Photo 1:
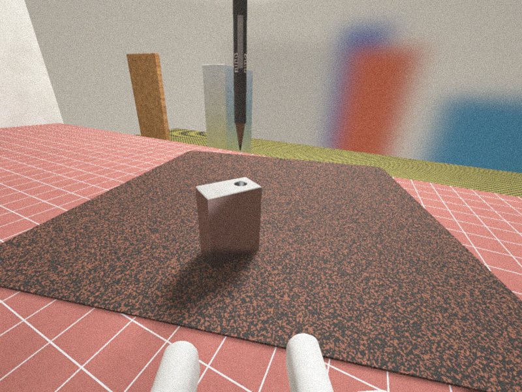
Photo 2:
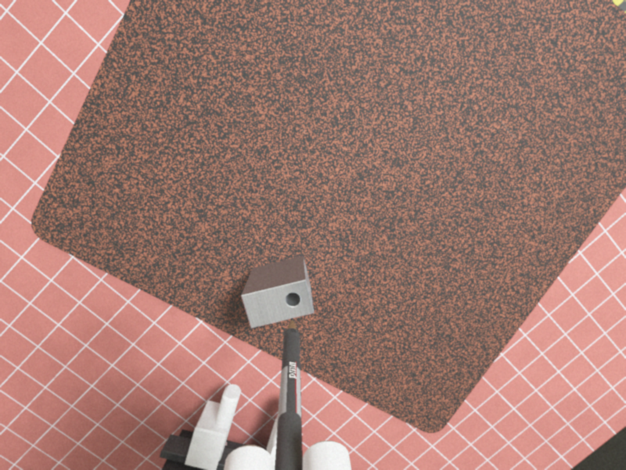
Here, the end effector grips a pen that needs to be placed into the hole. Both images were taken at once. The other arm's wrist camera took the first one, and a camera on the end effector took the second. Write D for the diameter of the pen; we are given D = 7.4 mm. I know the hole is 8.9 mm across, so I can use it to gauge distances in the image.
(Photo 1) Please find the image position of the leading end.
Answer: (240, 150)
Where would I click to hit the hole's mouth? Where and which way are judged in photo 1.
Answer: (240, 183)
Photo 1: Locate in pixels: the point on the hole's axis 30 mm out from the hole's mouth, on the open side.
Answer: (240, 140)
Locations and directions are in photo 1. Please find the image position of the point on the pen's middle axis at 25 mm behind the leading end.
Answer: (240, 109)
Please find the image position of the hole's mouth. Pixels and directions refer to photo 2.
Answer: (293, 299)
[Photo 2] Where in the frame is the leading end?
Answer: (291, 318)
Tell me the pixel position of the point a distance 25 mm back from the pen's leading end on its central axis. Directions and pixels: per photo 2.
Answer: (291, 344)
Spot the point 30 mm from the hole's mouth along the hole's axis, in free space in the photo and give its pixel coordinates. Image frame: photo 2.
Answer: (292, 323)
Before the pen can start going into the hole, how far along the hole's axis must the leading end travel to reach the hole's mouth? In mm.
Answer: 23 mm
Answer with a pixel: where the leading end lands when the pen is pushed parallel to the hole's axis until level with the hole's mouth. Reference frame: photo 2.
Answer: (292, 300)
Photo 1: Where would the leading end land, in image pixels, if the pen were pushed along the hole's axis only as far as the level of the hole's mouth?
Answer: (240, 183)
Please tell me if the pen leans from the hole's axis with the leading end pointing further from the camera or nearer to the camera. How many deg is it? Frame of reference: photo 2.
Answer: 0.3° further
